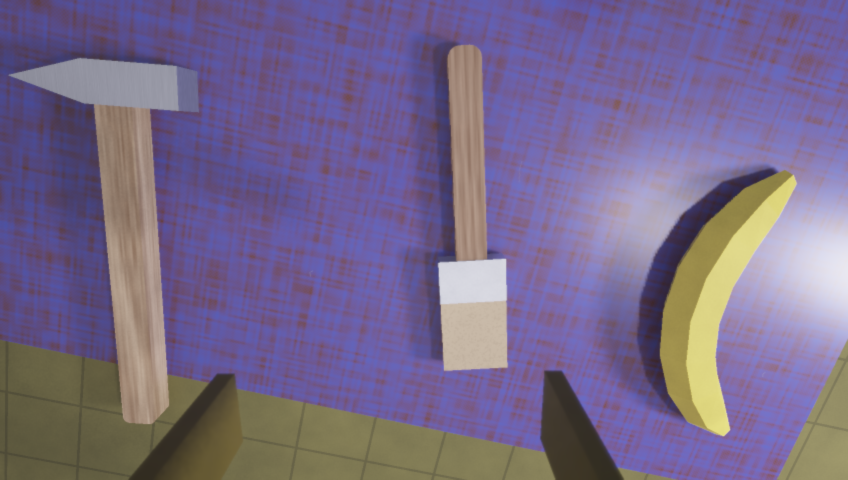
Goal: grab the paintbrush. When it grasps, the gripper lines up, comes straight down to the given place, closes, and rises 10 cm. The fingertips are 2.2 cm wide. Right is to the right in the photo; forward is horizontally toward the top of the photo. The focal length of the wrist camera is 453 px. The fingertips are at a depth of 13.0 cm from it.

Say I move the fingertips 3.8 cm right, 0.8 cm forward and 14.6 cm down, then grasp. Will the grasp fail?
No.

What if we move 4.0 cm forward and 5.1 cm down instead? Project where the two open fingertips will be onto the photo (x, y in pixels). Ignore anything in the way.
(283, 229) and (513, 227)

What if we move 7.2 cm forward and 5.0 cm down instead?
(275, 142) and (518, 140)

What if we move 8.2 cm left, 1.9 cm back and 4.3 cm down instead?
(77, 382) and (299, 380)

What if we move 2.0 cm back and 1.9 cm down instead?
(269, 425) and (523, 422)

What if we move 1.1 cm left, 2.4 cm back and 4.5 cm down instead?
(262, 391) and (479, 389)

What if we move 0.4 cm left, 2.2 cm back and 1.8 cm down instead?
(255, 430) and (511, 428)

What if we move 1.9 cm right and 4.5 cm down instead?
(336, 335) and (560, 333)
